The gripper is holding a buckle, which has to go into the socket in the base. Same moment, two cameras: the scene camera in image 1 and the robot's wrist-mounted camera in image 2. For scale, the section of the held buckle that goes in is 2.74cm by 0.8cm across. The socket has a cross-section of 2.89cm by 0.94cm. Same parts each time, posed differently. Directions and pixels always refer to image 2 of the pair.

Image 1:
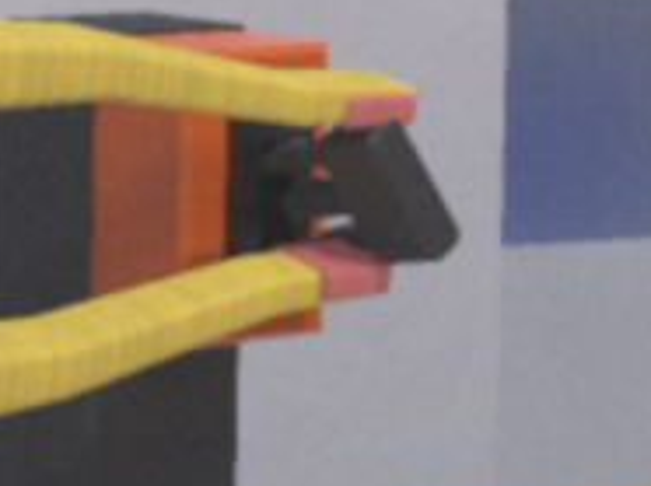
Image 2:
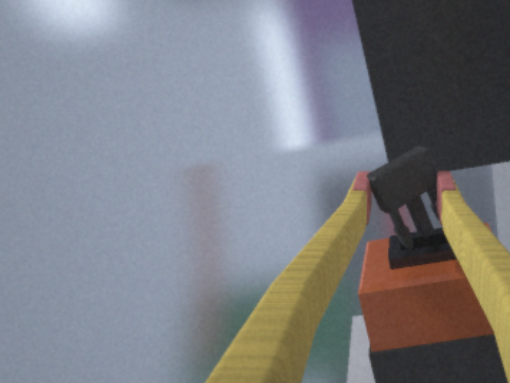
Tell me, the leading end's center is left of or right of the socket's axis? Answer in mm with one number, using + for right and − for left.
-1
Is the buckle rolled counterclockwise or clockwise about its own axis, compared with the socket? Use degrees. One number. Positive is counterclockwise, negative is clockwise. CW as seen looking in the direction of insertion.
29
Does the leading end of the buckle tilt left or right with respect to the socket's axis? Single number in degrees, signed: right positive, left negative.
11

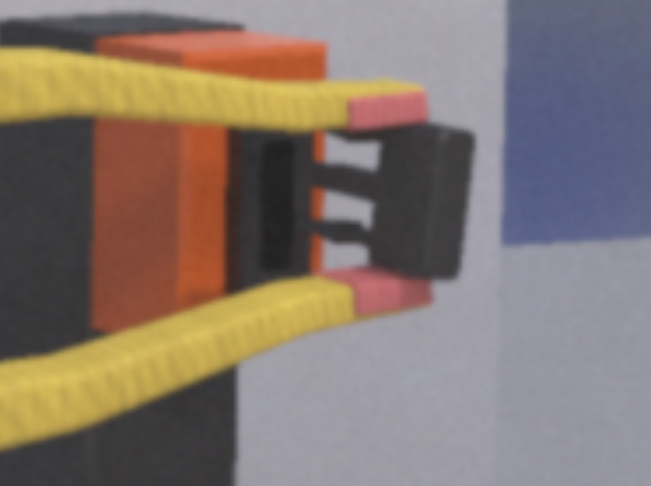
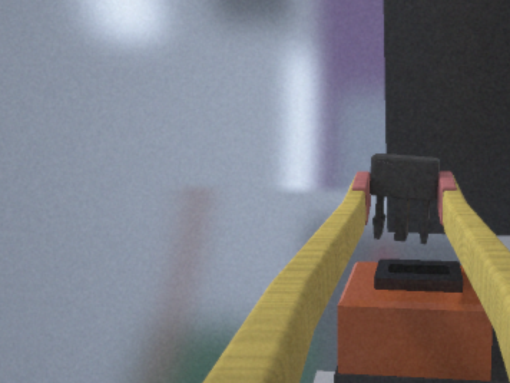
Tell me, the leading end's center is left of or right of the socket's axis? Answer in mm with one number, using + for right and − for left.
-9
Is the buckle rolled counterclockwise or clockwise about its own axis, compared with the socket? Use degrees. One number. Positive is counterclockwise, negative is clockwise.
-5
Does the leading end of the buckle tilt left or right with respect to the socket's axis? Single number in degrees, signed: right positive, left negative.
-3

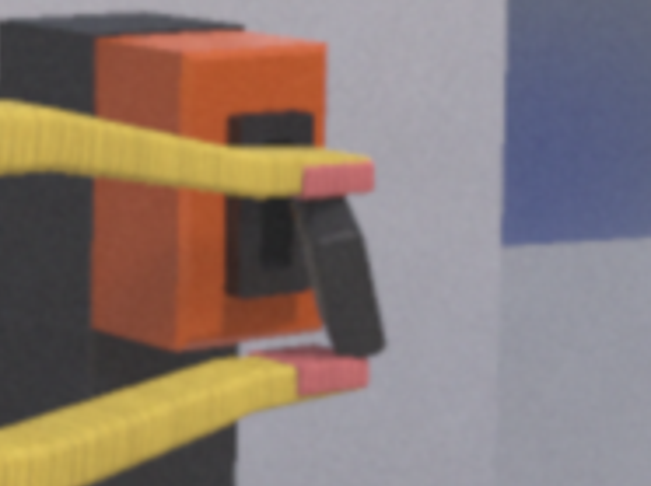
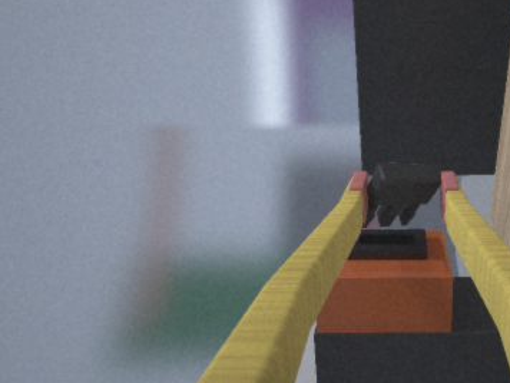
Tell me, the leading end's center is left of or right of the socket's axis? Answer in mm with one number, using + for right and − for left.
-2
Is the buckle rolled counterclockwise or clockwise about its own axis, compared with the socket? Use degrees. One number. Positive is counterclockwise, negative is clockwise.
22
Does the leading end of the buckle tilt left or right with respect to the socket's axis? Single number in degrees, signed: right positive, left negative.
-21

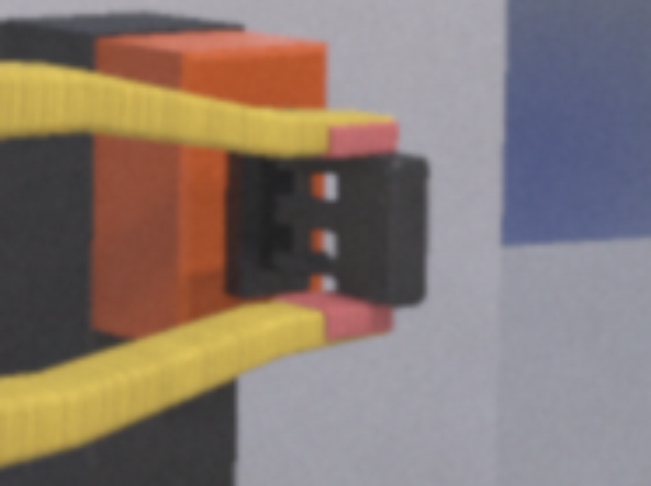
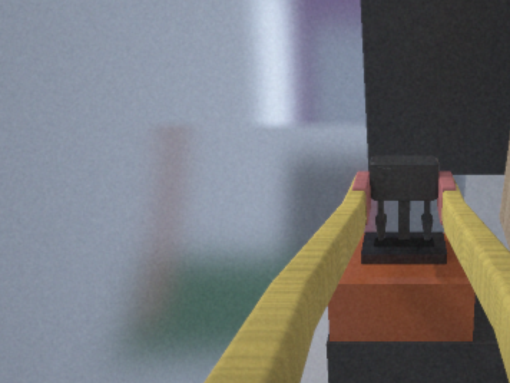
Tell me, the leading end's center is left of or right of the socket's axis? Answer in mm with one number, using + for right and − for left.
0
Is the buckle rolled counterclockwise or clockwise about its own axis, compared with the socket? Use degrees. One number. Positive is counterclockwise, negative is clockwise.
0
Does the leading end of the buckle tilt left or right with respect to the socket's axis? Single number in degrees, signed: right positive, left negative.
0

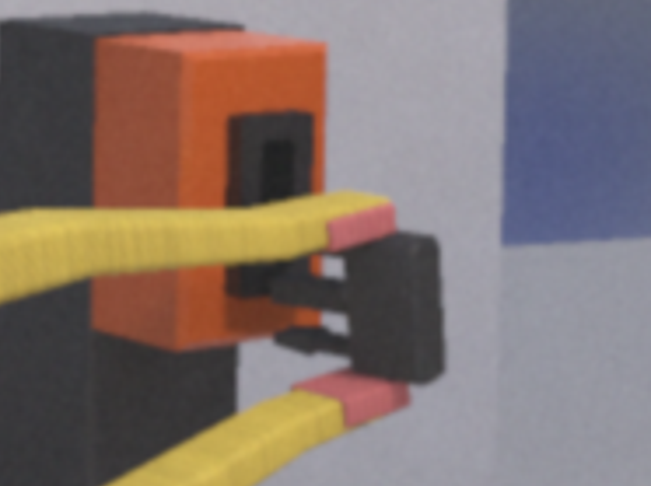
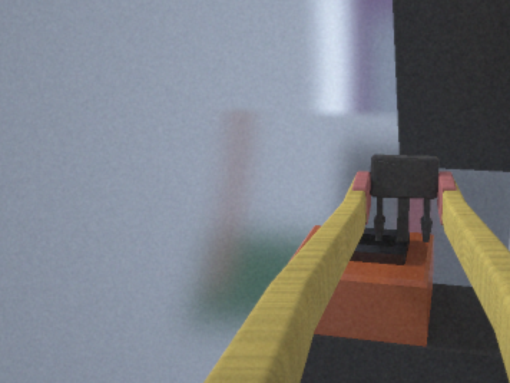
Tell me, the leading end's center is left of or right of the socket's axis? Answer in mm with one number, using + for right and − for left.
17
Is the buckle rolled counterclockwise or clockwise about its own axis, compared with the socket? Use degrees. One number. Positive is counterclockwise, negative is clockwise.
8
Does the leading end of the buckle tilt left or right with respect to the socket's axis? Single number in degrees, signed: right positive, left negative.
-3
